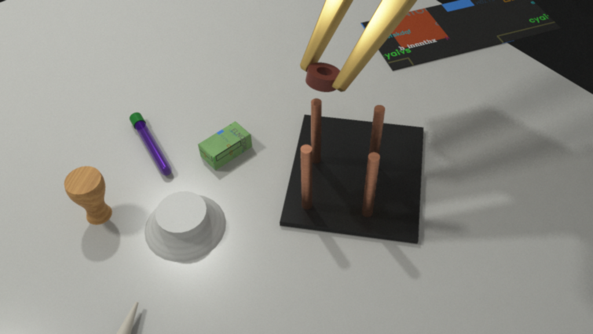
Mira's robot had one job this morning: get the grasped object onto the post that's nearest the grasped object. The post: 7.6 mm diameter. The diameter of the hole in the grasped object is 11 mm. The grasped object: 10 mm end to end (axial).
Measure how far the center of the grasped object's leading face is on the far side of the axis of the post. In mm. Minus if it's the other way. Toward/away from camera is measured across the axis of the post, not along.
2.2
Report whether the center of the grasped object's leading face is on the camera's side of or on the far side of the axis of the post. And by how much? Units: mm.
Far side, 2.2 mm
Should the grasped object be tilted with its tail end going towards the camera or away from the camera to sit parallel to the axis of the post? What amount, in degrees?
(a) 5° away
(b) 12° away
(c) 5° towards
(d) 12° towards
d
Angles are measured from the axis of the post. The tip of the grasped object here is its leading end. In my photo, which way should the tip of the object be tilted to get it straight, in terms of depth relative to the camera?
Away from the camera
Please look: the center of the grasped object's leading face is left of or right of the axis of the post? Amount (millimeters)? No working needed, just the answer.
Right, 3.7 mm
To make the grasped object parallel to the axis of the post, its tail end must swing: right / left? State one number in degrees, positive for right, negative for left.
-10
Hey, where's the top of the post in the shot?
(316, 102)
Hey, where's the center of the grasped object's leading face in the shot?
(321, 83)
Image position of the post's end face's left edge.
(310, 102)
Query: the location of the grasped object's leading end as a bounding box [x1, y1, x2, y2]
[305, 74, 338, 92]
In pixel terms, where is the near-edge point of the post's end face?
(316, 105)
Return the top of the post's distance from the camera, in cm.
41.4 cm
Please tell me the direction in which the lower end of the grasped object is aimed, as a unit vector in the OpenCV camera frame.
[-0.16, 0.77, 0.62]
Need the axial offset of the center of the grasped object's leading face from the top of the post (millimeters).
15.7 mm
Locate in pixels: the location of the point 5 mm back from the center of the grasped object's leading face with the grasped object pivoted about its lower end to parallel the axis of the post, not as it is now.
(322, 77)
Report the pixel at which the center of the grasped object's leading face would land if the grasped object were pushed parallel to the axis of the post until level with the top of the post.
(321, 99)
